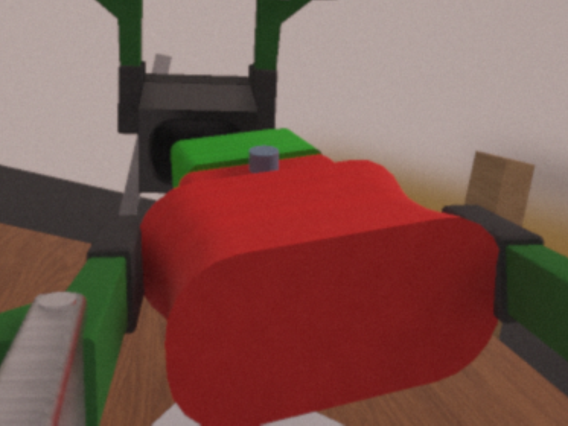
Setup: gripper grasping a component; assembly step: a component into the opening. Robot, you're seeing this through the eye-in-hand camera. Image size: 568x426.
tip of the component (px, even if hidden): (212, 160)
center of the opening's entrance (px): (196, 153)
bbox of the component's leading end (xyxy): [180, 135, 244, 186]
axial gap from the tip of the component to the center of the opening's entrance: 7.3 mm
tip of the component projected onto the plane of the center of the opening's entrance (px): (211, 149)
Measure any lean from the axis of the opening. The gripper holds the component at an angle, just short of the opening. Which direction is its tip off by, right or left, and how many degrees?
Left, 14.2 degrees
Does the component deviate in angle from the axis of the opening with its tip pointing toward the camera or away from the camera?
away
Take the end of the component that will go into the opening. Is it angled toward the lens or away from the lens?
Away from the lens
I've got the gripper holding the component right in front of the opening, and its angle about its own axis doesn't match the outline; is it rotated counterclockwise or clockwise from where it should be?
It's rotated 3.8° counterclockwise from where it should be.
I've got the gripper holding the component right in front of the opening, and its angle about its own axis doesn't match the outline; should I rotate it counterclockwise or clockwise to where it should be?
Rotate it 3.8° clockwise.
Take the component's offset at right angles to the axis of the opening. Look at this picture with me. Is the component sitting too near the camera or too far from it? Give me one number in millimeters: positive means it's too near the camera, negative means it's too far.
+1.1 mm
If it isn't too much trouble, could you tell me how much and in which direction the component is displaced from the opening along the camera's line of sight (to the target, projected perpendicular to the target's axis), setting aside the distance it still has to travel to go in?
1.1 mm toward the camera
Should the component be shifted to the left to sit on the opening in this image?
Yes
